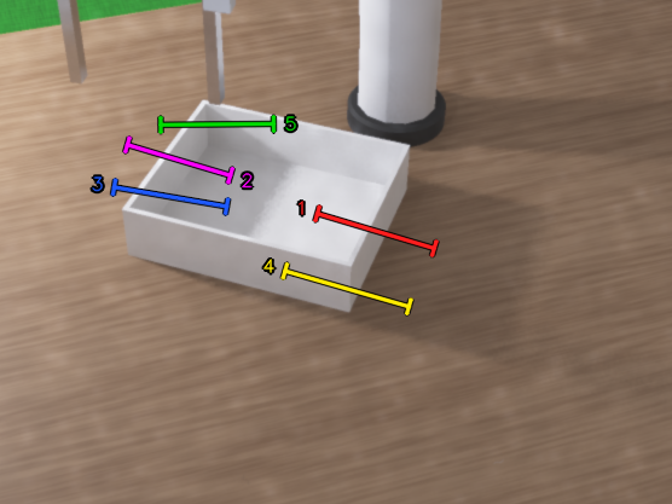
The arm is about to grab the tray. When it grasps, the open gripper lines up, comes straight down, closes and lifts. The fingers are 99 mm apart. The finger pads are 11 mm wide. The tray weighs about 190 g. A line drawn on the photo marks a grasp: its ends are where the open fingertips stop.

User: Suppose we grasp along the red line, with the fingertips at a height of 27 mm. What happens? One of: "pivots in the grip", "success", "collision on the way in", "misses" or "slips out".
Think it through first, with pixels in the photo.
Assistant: Open fingertips: [317, 213] and [434, 248]
Way in: clear.
The fingers overlap it by 21 mm from their tips.
Width at the pads: 4 mm
Once gripped, the pads press on it head-on.
Weight: about 190 g
Center of mass: [271, 207], 92 mm horizontally from the middle of where it's gripped
The pads can hold that.
Answer: success
